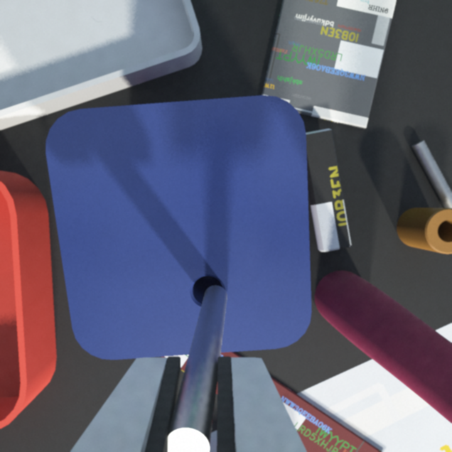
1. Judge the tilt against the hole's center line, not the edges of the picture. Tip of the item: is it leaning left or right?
Right.
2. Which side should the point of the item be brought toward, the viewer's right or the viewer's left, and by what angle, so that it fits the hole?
The viewer's left, 3.8°
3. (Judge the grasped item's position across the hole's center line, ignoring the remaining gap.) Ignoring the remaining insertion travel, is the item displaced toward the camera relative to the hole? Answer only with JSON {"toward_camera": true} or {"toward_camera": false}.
{"toward_camera": false}
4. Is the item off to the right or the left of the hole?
It's off to the right.
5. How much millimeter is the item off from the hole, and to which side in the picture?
2.1 mm to the right
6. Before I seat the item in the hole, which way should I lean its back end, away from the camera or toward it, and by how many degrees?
Toward the camera, by 3.8 degrees.
